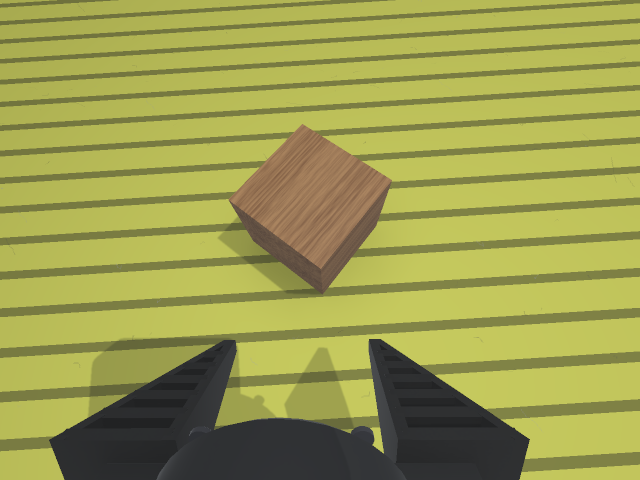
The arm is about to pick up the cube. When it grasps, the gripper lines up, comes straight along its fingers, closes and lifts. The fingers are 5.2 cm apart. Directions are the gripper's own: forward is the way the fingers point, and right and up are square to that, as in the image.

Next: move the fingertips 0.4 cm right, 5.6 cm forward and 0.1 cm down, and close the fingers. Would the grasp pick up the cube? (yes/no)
no

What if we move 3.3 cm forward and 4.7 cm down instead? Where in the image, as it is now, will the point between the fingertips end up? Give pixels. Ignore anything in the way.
(309, 379)

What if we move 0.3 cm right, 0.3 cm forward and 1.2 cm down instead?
(310, 364)

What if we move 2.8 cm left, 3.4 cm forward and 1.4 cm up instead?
(246, 276)

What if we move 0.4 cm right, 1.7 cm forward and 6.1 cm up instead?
(310, 183)

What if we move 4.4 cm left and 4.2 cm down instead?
(204, 427)

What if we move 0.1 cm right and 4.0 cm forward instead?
(310, 294)

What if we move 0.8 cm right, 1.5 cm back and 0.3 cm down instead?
(321, 379)
